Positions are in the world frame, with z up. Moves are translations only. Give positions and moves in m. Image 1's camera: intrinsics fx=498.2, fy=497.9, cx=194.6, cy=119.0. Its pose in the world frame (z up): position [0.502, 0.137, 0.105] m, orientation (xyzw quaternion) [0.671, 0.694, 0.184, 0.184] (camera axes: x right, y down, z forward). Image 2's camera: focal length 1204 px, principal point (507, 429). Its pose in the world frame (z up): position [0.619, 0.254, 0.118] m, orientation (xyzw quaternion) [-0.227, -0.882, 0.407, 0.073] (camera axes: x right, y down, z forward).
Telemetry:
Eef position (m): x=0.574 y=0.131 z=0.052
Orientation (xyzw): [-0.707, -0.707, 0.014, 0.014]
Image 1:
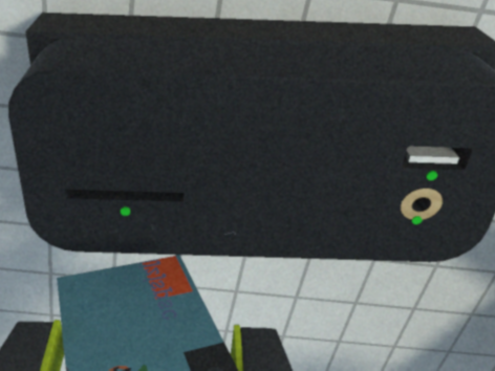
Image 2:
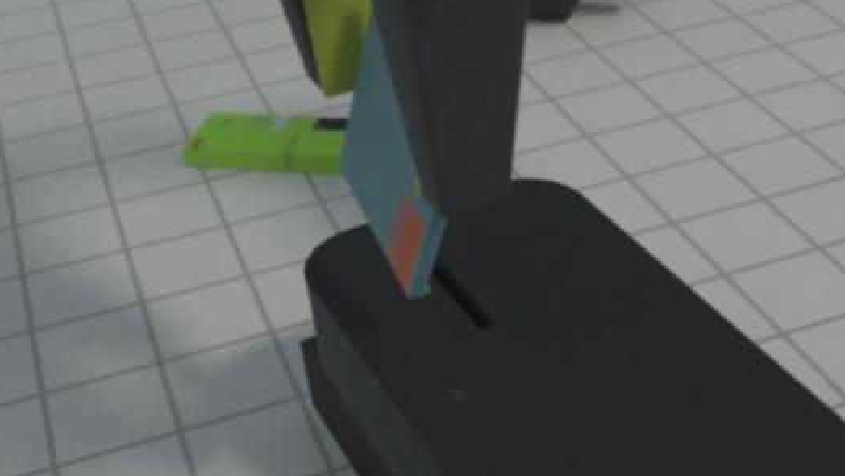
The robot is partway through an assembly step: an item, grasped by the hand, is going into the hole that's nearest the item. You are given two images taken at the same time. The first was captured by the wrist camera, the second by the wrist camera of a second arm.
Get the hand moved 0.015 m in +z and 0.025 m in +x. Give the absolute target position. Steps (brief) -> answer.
Now at x=0.574 y=0.131 z=0.052
Move by x=0.025 y=0.000 z=0.015
x: 0.574 + 0.025 = 0.599
y: 0.131 + 0.000 = 0.131
z: 0.052 + 0.015 = 0.067
Final answer: x=0.599 y=0.131 z=0.067

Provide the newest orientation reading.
[-0.707, -0.707, 0.014, 0.014]
